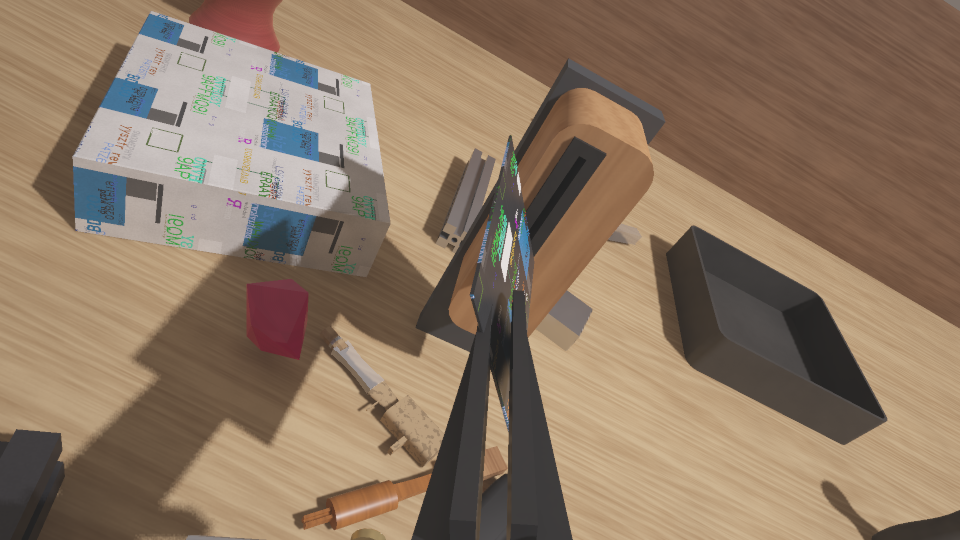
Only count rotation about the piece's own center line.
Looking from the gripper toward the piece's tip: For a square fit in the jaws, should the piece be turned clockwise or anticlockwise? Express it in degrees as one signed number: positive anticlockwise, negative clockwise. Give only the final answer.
-12.2
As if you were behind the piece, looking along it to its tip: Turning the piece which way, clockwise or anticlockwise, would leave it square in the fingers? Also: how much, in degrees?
12.2 degrees clockwise
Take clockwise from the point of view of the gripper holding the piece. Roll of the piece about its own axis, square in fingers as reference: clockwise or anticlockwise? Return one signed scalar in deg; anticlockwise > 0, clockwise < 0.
12.2
